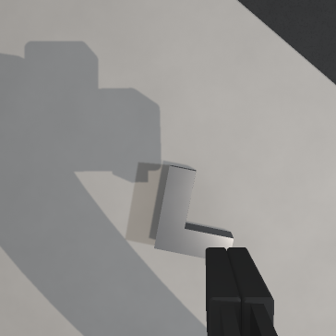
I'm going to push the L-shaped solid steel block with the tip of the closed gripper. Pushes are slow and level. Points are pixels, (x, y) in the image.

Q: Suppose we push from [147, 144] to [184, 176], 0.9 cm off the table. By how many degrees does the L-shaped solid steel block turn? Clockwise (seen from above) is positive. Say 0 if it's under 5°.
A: 23
